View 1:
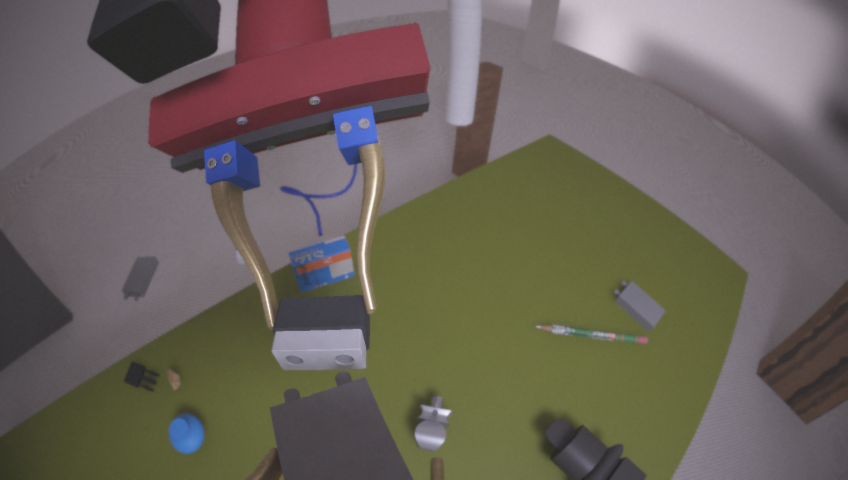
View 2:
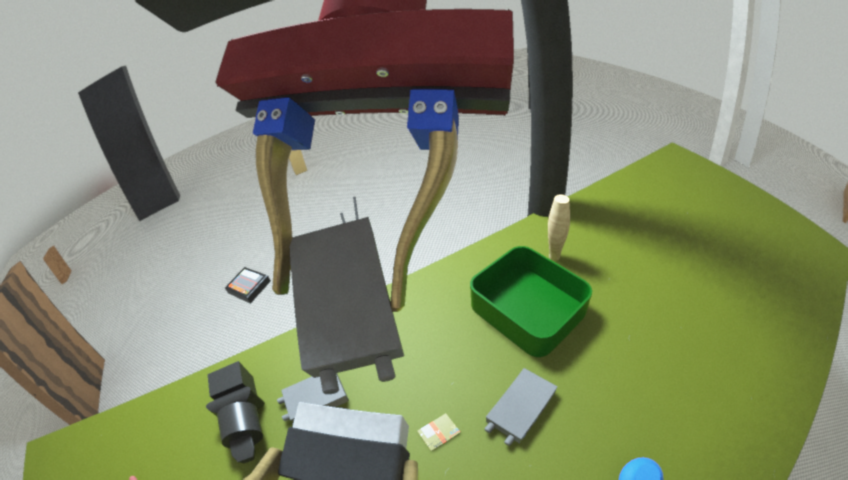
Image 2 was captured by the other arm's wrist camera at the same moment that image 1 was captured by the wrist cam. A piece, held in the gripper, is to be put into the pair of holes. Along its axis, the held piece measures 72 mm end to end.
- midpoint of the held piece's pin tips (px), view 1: (316, 384)
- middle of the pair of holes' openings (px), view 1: (318, 360)
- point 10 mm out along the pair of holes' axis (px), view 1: (316, 381)
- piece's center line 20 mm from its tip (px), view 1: (328, 424)
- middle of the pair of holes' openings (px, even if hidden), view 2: (354, 415)
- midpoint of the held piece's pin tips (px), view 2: (359, 386)
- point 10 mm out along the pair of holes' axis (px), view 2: (358, 389)
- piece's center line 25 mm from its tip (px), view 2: (346, 326)
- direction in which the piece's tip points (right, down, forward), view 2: [0.27, 0.78, -0.56]
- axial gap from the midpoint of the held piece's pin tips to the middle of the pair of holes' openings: 11.3 mm
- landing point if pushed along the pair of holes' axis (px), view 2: (353, 415)
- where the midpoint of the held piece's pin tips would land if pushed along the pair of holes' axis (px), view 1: (319, 360)

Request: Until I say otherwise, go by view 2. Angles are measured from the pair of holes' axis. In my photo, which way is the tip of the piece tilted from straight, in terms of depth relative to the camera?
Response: Away from the camera

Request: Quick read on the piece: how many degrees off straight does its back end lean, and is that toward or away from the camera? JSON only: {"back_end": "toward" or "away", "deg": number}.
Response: {"back_end": "toward", "deg": 2}

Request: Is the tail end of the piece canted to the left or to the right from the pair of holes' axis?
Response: left

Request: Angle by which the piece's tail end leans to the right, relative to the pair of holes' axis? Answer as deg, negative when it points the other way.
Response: -22

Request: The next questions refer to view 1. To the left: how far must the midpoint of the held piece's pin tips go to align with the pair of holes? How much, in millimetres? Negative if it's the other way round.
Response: 0.1
